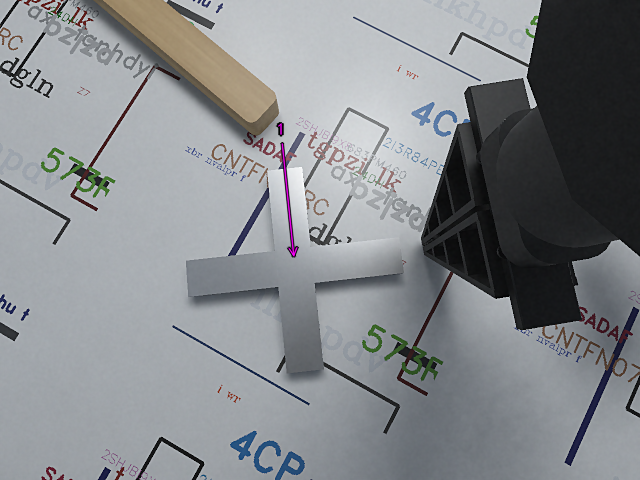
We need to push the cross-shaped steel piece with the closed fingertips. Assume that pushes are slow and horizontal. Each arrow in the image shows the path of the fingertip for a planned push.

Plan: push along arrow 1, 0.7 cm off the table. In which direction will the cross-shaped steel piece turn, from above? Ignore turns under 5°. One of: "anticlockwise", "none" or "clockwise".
none

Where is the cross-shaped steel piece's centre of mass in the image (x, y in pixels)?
[295, 267]
